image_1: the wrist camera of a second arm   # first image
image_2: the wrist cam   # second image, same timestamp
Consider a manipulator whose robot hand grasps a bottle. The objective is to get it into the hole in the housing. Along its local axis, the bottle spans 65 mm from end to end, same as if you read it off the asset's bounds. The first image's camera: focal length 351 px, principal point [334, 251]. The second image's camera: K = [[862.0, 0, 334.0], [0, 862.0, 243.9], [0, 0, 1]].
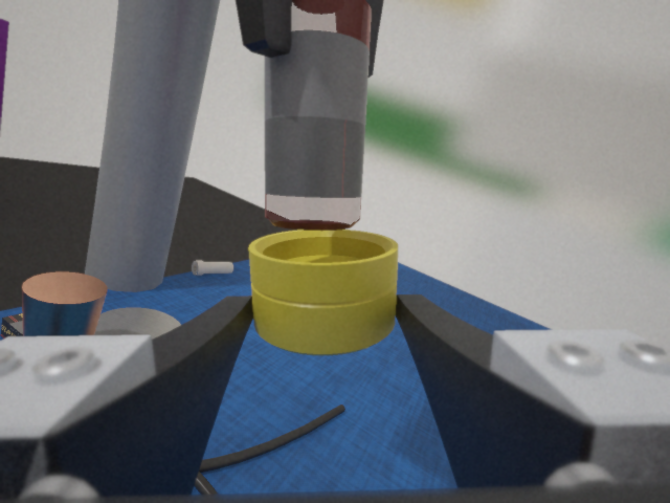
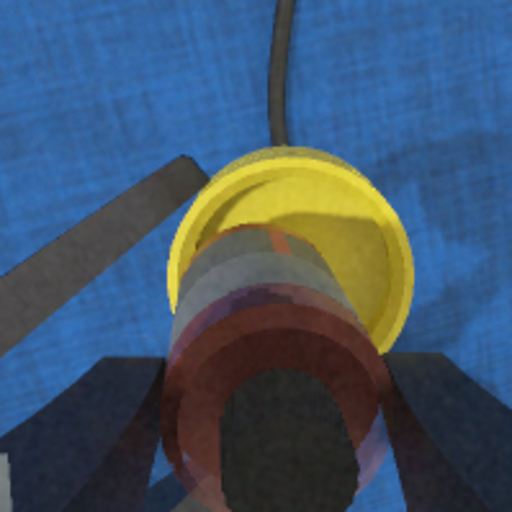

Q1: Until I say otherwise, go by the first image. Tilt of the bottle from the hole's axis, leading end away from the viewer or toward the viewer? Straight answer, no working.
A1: toward
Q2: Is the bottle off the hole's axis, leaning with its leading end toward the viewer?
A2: yes
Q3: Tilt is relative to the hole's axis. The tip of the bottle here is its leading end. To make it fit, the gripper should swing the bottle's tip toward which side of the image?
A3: Right
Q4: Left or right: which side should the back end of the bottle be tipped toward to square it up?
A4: Left
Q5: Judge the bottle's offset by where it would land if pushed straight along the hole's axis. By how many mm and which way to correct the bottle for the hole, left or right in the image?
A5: 3.0 mm right
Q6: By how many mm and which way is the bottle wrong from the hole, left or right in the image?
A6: 3.0 mm left
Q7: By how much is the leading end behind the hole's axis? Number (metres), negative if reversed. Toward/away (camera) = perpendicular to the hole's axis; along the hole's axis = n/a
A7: -0.0051
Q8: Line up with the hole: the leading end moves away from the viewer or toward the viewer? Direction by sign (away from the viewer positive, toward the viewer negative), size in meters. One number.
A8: 0.0051
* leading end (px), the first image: [312, 224]
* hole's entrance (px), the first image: [324, 243]
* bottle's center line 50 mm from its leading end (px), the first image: [318, 14]
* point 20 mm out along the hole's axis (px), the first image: [323, 171]
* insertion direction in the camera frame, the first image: [0.00, 0.97, 0.26]
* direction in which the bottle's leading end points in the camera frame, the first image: [-0.04, 0.98, 0.21]
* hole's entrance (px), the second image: [292, 280]
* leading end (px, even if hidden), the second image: [256, 296]
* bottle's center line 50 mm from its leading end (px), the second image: [279, 415]
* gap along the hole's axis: 0.0064 m
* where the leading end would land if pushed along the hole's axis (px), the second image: [257, 286]
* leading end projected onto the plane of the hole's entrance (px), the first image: [313, 247]
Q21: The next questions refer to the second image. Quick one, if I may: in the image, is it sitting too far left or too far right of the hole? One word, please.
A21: left
